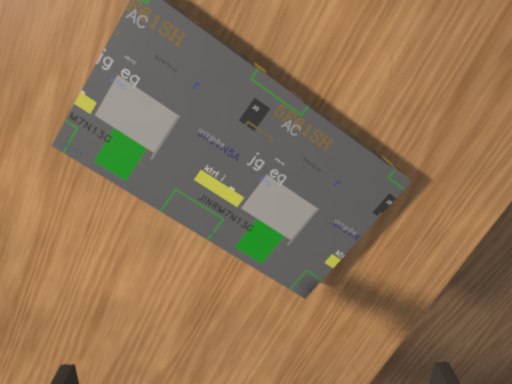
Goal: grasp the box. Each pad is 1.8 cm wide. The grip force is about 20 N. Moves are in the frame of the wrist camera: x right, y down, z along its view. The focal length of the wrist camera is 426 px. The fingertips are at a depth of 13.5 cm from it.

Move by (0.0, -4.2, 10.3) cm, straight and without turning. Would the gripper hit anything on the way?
Yes
